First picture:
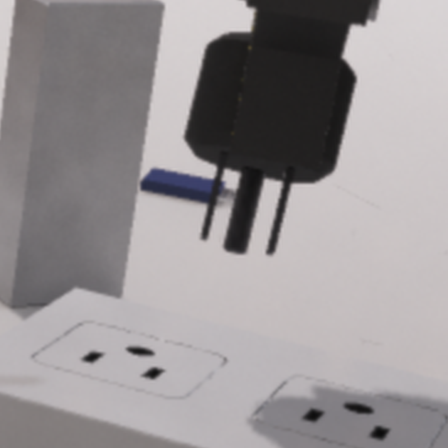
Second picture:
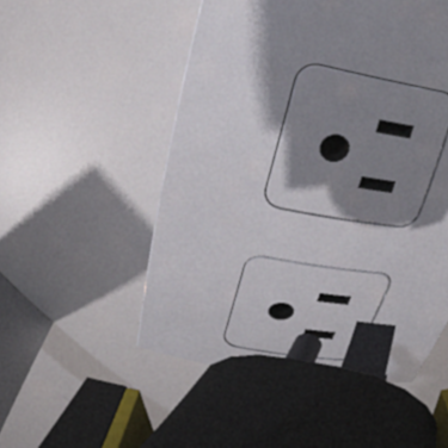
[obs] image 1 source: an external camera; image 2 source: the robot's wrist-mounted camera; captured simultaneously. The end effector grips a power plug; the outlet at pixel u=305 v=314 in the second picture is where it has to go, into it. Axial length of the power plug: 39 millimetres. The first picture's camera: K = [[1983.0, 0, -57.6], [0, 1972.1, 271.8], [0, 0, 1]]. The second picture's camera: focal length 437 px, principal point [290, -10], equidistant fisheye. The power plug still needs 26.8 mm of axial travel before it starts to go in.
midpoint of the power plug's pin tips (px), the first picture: [235, 249]
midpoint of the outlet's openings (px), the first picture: [131, 358]
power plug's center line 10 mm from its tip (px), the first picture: [247, 199]
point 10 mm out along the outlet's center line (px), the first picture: [139, 311]
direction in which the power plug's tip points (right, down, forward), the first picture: [-0.24, 0.97, -0.07]
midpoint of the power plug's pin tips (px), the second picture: [342, 347]
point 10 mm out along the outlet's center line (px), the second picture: [308, 343]
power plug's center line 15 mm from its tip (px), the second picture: [319, 407]
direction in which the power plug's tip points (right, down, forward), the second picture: [0.32, 0.05, 0.95]
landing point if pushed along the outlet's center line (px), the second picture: [325, 263]
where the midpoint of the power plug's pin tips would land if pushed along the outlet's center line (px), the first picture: [211, 379]

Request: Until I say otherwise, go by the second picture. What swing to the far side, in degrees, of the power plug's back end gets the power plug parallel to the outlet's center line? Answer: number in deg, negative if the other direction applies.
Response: +6

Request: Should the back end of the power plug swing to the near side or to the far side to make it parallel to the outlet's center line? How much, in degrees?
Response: 6° to the far side

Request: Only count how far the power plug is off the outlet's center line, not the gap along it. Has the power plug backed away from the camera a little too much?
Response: No

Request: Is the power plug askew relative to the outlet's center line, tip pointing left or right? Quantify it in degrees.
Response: 20° right

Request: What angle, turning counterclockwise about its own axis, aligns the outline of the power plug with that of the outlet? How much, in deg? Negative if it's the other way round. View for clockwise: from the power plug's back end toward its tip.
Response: -14

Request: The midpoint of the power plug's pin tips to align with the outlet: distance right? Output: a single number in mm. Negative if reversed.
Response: -6.3

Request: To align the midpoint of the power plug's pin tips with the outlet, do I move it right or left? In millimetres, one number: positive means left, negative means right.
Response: +6.3
